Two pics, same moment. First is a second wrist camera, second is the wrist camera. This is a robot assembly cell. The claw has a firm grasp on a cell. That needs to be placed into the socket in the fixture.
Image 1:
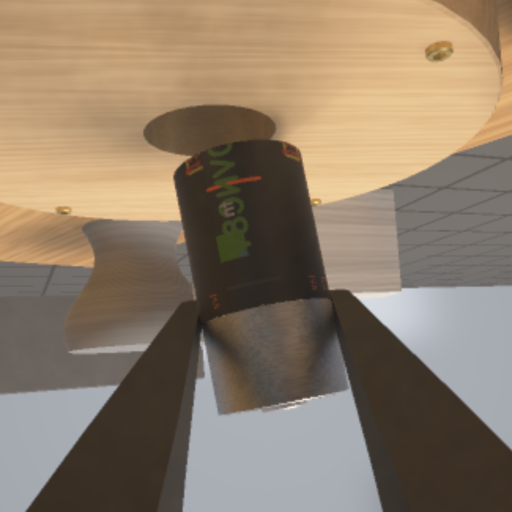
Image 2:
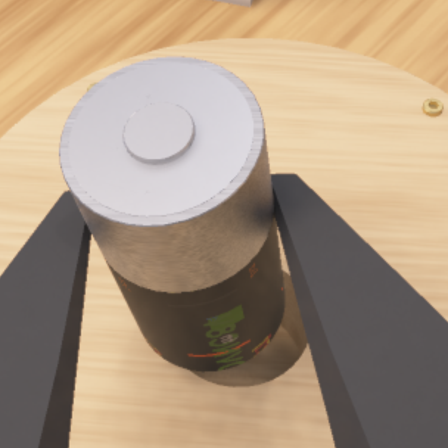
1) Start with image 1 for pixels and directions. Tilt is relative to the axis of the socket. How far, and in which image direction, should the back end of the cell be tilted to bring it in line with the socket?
7° to the left
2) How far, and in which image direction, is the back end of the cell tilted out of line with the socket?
7° to the right
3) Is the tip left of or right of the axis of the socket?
right
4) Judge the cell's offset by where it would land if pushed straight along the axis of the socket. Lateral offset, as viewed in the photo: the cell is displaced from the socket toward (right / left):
Right
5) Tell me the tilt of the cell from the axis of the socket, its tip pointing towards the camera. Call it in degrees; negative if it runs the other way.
-2
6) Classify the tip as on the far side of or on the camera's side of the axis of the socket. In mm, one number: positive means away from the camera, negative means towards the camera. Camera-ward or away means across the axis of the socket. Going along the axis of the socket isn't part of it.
-0.3
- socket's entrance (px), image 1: [210, 133]
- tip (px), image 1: [237, 167]
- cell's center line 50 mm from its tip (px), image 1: [275, 359]
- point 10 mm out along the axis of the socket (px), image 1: [213, 172]
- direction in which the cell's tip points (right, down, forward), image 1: [-0.19, -0.98, 0.06]
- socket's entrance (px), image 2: [237, 318]
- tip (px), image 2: [210, 301]
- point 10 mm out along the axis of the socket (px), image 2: [238, 297]
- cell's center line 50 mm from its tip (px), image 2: [171, 174]
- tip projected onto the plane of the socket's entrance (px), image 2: [210, 320]
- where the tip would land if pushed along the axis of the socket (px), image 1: [234, 131]
